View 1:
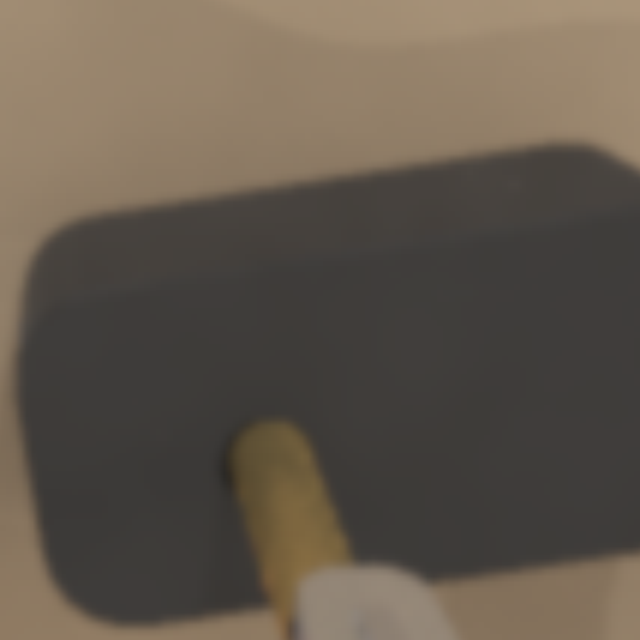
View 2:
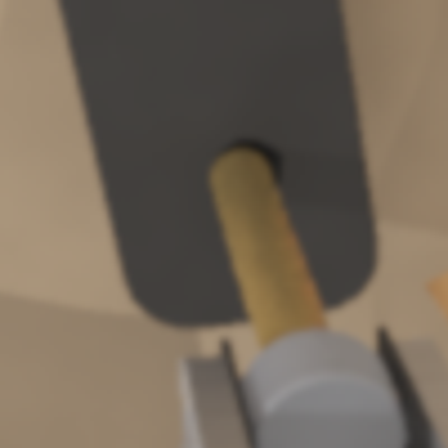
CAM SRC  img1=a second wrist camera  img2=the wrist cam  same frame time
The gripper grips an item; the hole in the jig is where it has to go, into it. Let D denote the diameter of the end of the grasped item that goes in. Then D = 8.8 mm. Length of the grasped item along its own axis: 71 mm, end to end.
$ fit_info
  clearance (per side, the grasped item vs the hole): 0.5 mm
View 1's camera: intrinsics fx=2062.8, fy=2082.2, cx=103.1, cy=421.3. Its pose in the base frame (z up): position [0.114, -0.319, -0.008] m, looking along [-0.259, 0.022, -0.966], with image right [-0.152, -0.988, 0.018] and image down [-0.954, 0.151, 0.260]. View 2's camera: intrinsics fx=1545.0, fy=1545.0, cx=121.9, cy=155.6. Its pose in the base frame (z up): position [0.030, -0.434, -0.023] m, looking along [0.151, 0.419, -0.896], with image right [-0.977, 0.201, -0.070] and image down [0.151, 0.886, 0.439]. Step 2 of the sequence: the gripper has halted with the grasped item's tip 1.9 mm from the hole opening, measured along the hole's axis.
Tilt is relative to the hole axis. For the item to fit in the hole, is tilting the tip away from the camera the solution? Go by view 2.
No
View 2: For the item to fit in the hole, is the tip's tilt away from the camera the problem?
Yes
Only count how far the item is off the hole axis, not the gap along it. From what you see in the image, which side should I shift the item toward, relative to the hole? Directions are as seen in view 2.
The right
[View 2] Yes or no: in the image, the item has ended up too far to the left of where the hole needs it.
Yes
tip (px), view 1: [269, 457]
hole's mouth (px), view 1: [267, 466]
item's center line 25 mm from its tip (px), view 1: [303, 559]
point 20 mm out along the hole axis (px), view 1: [285, 520]
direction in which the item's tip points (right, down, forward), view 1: [-0.07, -0.39, 0.92]
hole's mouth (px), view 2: [250, 171]
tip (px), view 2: [240, 177]
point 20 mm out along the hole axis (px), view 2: [250, 236]
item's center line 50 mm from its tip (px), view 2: [296, 346]
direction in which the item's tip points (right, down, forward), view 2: [-0.07, -0.39, 0.92]
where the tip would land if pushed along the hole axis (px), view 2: [240, 171]
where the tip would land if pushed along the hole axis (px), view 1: [267, 453]
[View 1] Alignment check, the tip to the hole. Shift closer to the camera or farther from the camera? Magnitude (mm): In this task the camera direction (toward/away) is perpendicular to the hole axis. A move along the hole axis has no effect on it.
farther, 1.4 mm
